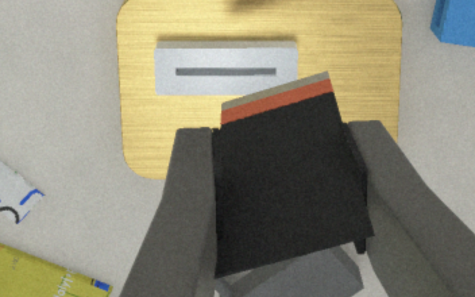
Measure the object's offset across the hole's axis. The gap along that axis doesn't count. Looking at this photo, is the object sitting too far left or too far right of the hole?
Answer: It's sitting too far right.
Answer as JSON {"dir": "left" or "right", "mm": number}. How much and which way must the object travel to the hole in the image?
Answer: {"dir": "left", "mm": 13.9}
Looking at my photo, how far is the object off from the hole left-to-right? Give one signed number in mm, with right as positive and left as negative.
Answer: +13.9 mm
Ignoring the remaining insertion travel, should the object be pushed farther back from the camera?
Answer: Yes.
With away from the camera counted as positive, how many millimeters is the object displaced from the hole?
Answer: -7.1 mm
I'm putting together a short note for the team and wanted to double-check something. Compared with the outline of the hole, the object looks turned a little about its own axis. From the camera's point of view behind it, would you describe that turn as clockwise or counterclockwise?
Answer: Counterclockwise
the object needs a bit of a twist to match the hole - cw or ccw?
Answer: cw
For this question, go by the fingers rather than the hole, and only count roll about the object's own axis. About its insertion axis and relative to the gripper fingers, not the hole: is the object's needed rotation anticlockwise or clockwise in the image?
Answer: clockwise
